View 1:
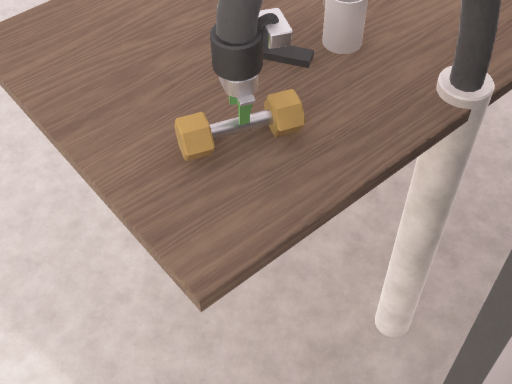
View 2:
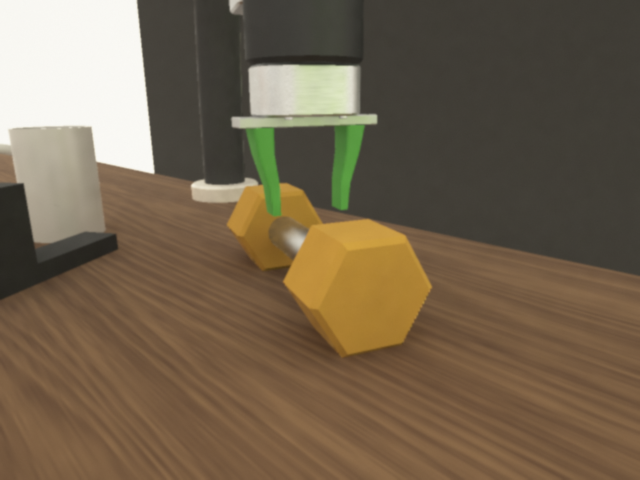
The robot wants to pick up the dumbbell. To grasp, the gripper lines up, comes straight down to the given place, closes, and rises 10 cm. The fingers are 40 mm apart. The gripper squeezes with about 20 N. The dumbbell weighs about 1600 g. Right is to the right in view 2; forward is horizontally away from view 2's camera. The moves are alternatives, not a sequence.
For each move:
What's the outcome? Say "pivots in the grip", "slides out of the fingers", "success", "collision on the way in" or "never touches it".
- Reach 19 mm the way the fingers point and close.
slides out of the fingers
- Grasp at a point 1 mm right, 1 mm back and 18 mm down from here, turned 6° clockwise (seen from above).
slides out of the fingers
